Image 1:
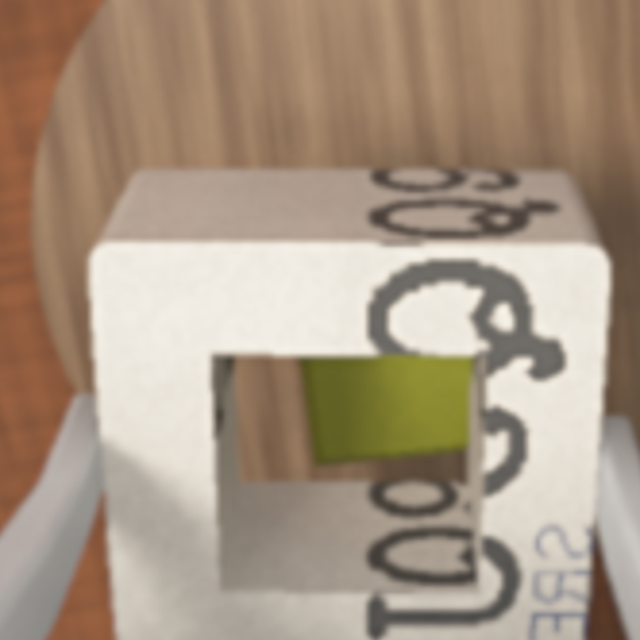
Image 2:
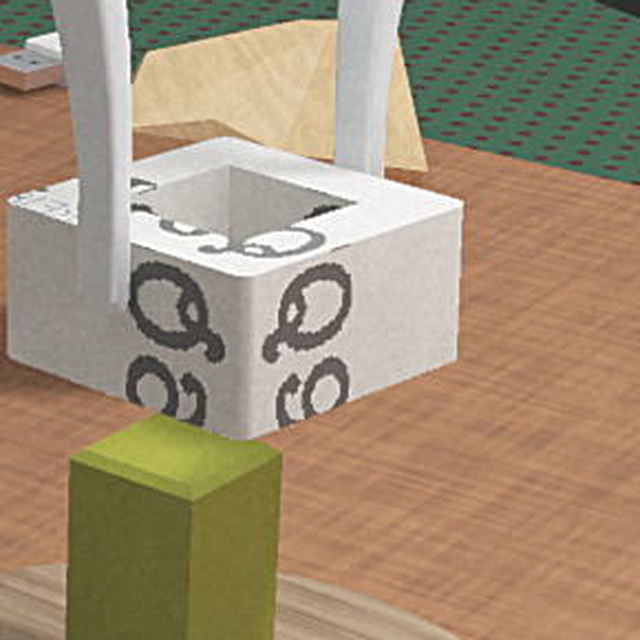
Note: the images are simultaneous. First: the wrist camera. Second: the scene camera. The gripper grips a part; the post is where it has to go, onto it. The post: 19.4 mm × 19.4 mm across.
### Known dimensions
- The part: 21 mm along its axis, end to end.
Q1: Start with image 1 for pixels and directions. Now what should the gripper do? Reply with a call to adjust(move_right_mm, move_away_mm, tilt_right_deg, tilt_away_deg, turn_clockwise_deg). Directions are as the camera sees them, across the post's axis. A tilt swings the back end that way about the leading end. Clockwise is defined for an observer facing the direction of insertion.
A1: adjust(4.1, 5.1, 1, -2, -7)
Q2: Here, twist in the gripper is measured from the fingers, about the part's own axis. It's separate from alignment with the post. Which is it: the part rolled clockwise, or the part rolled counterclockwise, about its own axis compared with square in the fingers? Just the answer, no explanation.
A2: Counterclockwise
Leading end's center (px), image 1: (353, 377)
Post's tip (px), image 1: (395, 377)
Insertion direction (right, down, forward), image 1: [-0.03, -0.32, 0.95]
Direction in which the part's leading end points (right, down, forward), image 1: [-0.01, -0.36, 0.93]
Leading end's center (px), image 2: (231, 358)
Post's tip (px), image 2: (176, 446)
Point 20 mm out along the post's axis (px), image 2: (181, 300)
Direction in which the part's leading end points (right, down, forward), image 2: [0.00, 0.96, 0.28]
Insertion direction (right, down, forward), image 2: [-0.02, 0.95, 0.31]
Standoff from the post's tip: 12.5 mm
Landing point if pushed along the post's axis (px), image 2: (228, 449)
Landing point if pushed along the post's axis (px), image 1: (354, 331)
